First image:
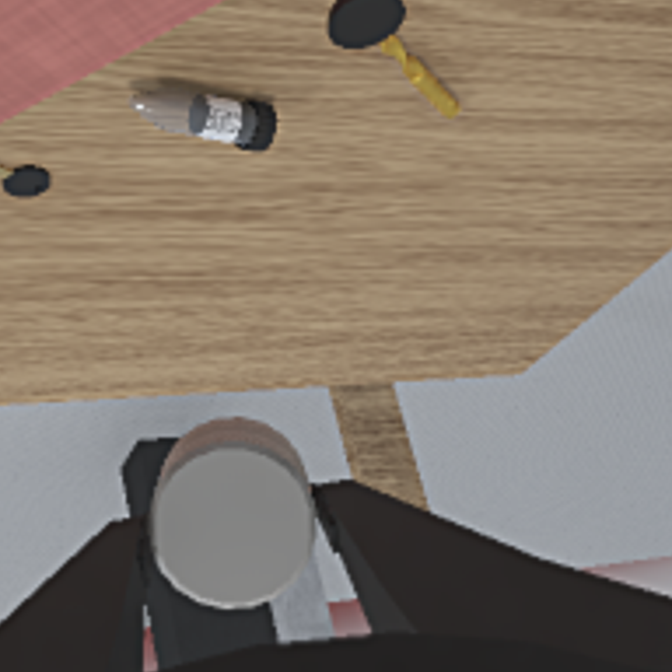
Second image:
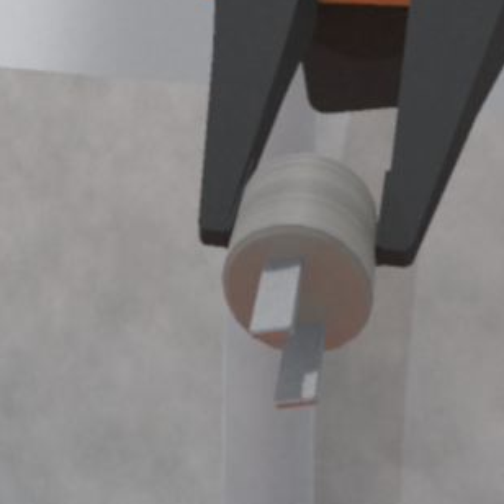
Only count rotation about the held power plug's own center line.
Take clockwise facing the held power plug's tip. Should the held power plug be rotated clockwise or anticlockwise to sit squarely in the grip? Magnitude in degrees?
clockwise, 15°

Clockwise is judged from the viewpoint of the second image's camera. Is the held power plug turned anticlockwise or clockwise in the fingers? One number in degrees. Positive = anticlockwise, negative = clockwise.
+15

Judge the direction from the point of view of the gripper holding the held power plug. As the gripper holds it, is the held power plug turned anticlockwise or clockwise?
clockwise

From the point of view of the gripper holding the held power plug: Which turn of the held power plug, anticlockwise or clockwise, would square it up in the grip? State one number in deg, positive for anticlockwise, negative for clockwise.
+15
